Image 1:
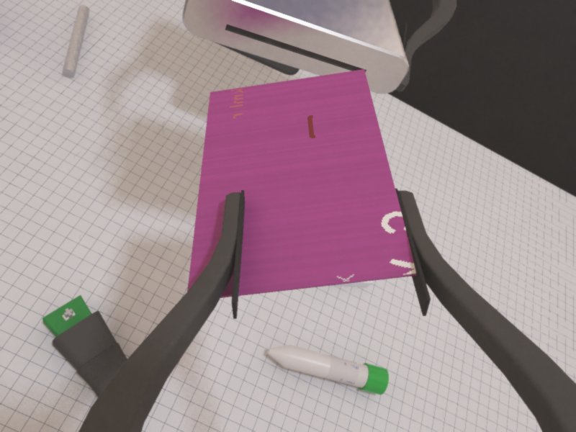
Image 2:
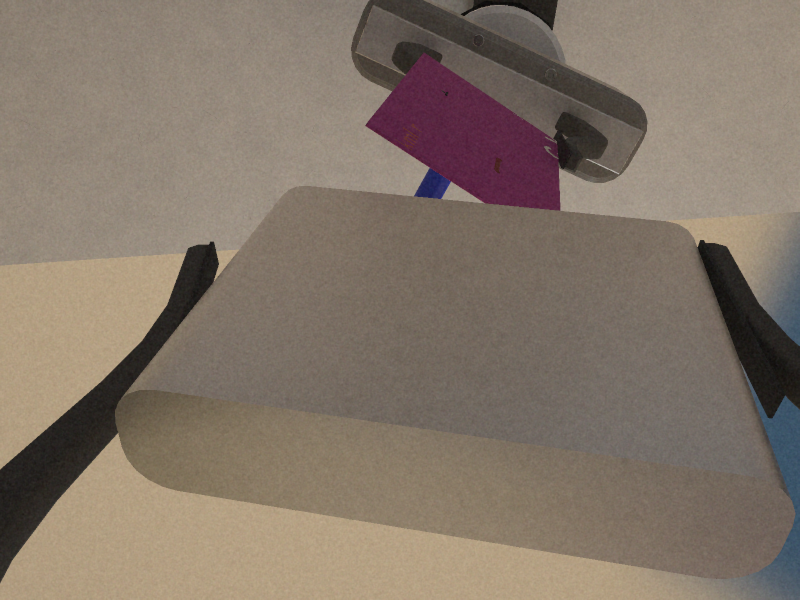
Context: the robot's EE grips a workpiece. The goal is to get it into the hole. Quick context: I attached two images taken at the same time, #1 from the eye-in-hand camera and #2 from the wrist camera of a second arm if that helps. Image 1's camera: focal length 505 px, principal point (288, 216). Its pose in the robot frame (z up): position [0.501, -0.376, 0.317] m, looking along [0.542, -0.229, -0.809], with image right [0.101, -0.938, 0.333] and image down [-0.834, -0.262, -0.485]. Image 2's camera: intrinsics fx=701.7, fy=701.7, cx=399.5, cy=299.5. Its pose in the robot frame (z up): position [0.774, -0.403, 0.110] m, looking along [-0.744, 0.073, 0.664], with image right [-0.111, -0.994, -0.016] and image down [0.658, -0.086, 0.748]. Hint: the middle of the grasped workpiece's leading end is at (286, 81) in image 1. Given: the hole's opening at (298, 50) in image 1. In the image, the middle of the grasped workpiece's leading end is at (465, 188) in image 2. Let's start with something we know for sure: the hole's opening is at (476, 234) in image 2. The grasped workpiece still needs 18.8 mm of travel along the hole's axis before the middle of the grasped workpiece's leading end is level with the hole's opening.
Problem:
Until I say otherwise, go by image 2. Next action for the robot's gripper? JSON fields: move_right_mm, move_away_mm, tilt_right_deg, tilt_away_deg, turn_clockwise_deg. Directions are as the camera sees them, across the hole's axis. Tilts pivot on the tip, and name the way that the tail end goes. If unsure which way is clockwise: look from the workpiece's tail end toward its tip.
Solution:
{"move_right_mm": 4.6, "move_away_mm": 1.4, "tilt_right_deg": 0, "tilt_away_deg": -3, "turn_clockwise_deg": 29}

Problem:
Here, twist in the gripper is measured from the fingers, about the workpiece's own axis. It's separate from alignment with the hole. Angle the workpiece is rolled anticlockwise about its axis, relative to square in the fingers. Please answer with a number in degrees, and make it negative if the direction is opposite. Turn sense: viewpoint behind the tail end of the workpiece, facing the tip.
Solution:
8
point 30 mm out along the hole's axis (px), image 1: (301, 100)
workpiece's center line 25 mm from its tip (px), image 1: (289, 126)
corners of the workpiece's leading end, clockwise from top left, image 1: (214, 91), (360, 69), (360, 71), (214, 93)
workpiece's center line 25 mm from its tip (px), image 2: (474, 155)
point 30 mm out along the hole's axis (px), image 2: (487, 179)
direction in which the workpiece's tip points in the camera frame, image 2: [-0.18, 0.49, -0.85]
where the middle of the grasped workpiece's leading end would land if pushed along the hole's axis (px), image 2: (456, 224)
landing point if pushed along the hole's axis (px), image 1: (285, 51)
